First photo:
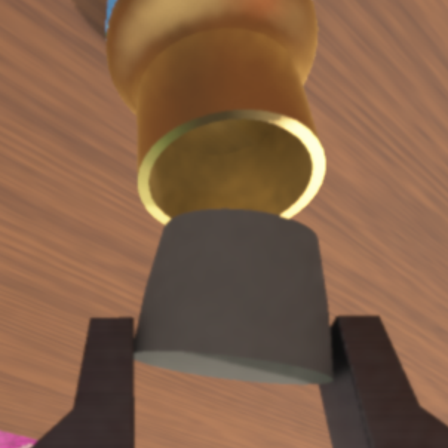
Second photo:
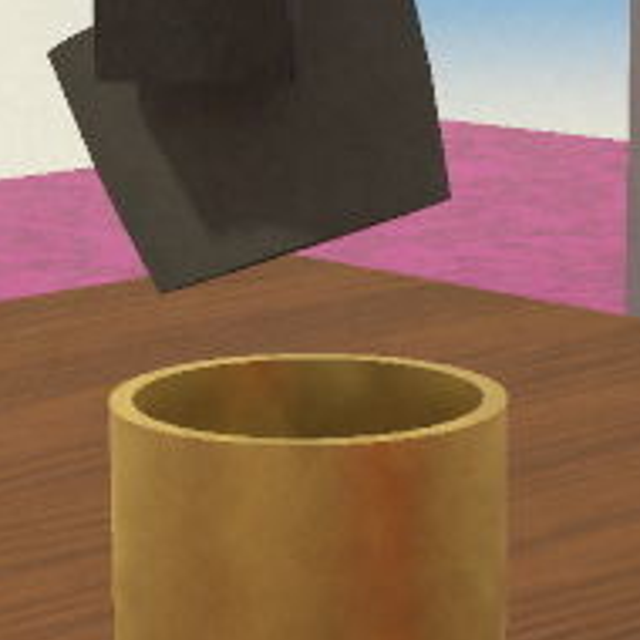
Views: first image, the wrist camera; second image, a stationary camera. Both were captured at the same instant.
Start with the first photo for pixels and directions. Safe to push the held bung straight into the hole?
Not yet. Swing the held bung's back end 12 deg right and 17 deg towards the camera, pivoting on its leading end. Then push it straight in.
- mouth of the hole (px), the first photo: [229, 181]
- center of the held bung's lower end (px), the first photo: [238, 237]
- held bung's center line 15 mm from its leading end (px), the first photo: [232, 316]
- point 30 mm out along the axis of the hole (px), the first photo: [249, 310]
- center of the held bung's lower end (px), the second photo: [304, 247]
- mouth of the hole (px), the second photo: [307, 396]
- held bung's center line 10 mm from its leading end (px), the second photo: [271, 145]
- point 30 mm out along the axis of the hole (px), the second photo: [304, 77]
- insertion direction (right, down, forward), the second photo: [0.02, 0.98, 0.21]
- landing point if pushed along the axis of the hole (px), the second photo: [306, 396]
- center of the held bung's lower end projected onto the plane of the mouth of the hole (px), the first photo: [230, 181]

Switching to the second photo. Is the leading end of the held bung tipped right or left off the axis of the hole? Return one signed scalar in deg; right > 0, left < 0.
18

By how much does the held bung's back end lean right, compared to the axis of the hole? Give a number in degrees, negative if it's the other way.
-18
